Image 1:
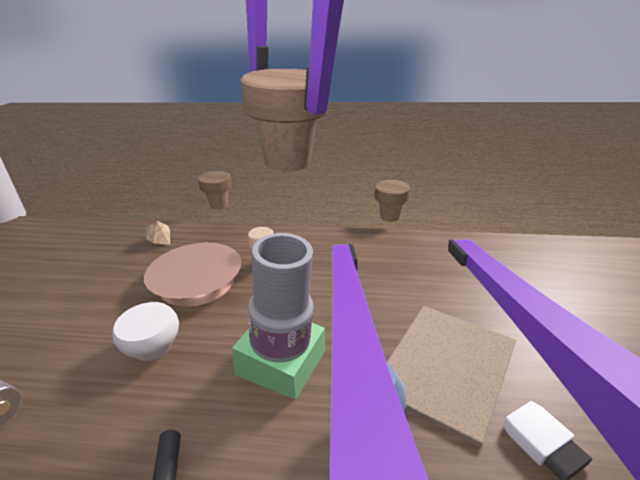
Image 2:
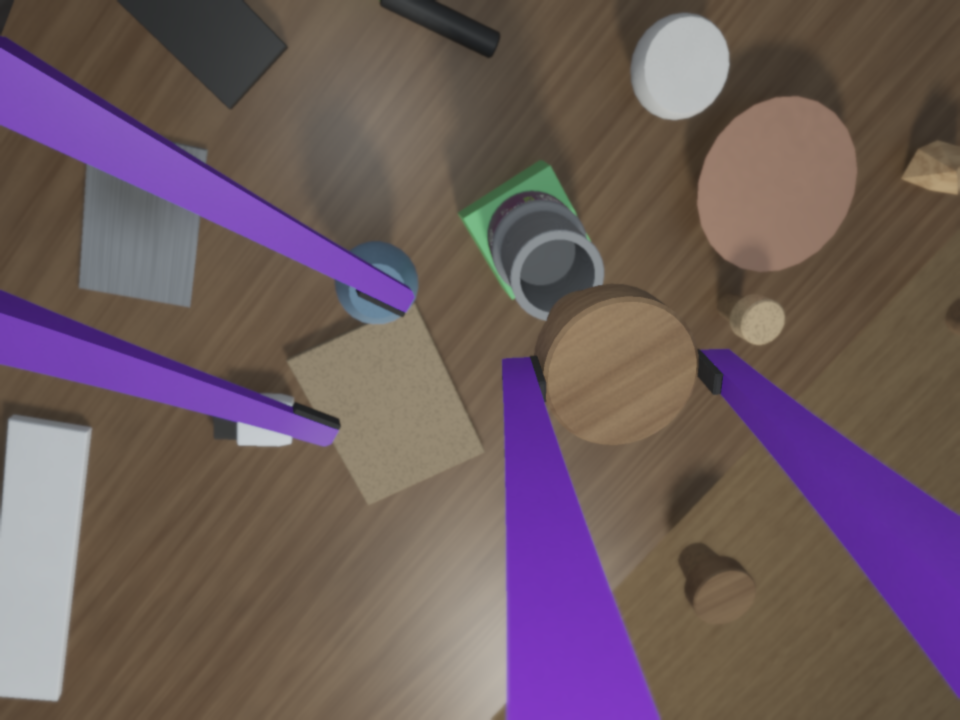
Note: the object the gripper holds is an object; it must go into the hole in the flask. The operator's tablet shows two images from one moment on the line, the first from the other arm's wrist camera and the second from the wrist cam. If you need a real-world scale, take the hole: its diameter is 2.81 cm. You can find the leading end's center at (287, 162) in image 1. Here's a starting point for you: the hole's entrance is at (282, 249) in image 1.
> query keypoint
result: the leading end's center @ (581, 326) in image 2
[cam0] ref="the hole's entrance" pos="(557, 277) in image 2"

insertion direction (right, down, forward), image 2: [-0.05, -0.38, 0.92]
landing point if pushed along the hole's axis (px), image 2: (552, 277)
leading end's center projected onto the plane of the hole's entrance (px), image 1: (284, 251)
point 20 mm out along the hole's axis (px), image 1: (283, 219)
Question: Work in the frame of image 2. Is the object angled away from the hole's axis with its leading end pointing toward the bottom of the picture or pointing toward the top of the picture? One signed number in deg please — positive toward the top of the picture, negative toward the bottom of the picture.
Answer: -2
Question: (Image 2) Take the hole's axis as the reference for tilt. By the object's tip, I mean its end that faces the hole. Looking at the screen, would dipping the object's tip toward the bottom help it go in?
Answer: No
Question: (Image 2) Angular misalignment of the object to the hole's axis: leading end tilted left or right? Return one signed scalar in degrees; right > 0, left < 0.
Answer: -3
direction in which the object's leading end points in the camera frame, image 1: [-0.02, 0.83, 0.56]
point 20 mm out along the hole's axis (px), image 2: (567, 292)
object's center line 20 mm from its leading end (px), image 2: (600, 348)
